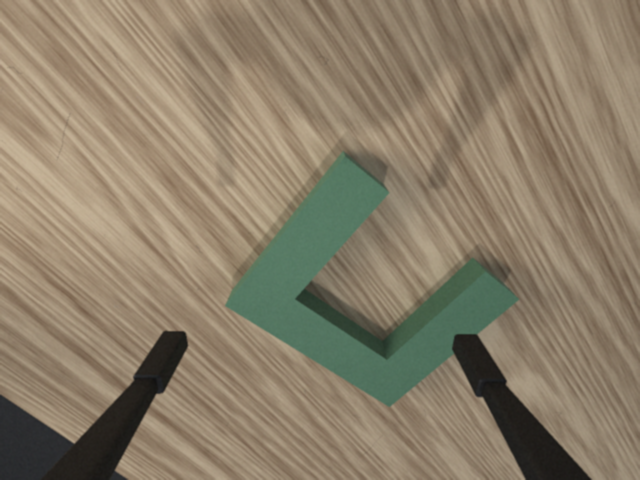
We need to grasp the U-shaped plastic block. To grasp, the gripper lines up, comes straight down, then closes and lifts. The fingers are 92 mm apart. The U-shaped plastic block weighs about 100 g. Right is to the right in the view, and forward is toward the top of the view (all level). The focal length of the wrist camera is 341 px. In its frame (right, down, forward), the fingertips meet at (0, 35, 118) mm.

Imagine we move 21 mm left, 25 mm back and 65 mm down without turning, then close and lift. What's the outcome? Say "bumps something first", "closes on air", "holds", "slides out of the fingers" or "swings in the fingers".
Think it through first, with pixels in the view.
Open fingertips: (200, 297) and (366, 299)
Their height above the table: 6 mm
Way in: clear.
The fingers overlap it by 10 mm from their tips.
Width at the pads: 48 mm
Once gripped, the pads press on it about 20° from head-on.
Weight: about 100 g
Center of mass: (358, 305), 47 mm horizontally from the middle of where it's gripped
The pads can hold that.
Answer: holds

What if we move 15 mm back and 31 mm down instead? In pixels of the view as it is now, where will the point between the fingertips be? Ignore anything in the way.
(320, 322)

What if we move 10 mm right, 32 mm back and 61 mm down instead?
(338, 312)
